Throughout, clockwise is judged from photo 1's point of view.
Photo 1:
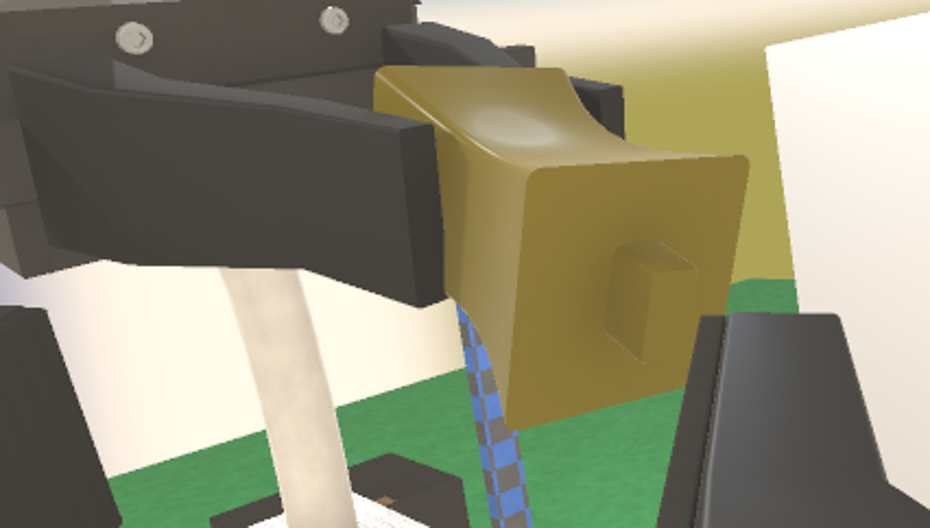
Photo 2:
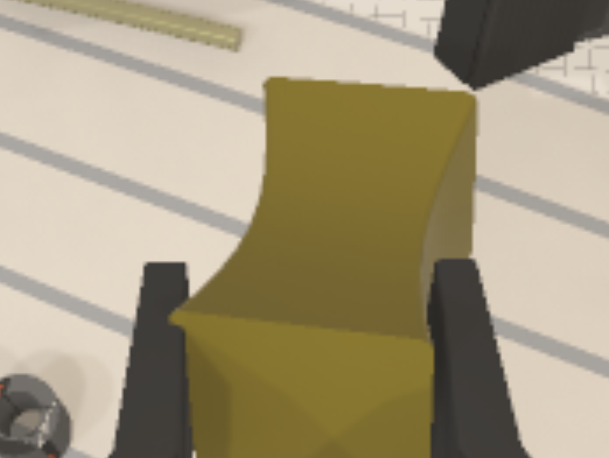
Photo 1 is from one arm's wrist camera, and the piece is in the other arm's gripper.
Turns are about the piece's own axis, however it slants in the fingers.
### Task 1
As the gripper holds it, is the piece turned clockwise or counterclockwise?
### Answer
Clockwise
